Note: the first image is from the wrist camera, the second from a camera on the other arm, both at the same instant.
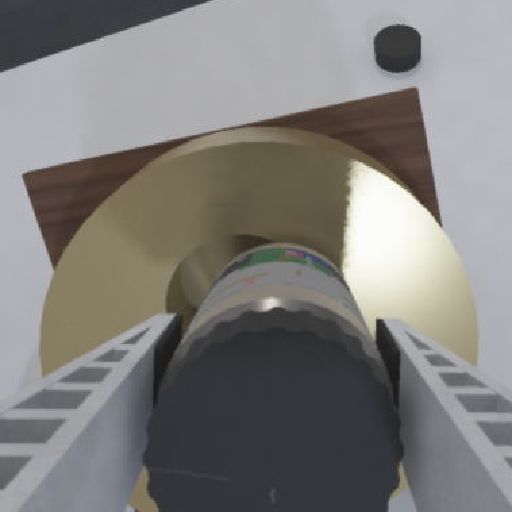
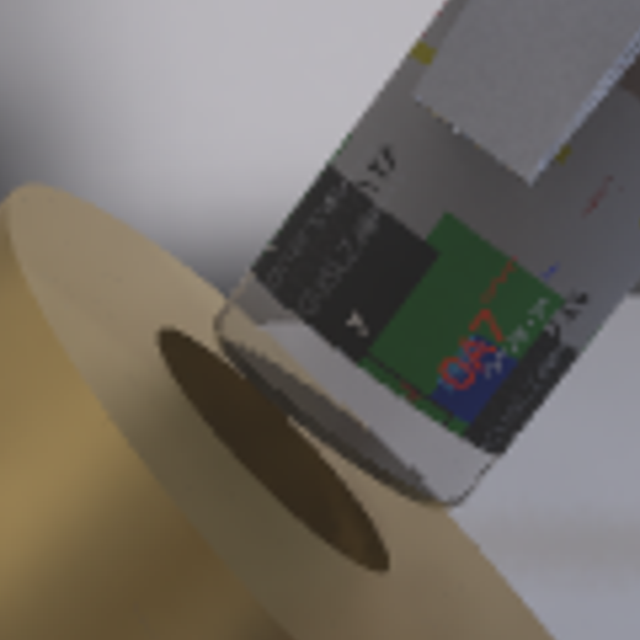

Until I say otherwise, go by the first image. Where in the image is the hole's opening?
(241, 305)
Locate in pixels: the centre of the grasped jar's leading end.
(280, 315)
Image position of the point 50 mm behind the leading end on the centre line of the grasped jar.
(278, 381)
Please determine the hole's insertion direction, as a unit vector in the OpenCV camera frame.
[-0.08, -0.22, 0.97]
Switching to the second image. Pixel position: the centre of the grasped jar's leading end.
(330, 423)
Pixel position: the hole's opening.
(275, 448)
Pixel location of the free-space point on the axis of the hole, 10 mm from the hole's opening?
(332, 394)
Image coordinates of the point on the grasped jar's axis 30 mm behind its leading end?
(470, 237)
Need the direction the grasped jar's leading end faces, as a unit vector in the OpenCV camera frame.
[-0.59, 0.79, 0.16]
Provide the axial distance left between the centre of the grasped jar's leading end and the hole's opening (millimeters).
5 mm
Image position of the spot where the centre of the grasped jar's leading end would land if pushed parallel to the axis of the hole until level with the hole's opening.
(300, 451)
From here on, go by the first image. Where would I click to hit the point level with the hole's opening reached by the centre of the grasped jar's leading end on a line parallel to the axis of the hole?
(280, 307)
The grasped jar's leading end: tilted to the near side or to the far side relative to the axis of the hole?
far side
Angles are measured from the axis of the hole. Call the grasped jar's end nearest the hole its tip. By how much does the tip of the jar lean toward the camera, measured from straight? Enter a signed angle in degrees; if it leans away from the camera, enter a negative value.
-9.6°
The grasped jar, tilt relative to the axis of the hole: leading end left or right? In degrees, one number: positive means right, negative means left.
1.0
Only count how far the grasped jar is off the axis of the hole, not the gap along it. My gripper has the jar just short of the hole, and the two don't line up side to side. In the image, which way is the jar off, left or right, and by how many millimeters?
Right, 11 mm
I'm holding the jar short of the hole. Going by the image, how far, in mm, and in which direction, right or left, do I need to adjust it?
11 mm, left
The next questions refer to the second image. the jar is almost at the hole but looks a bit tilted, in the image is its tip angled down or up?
its tip is angled down.
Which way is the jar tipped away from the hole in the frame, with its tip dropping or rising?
dropping
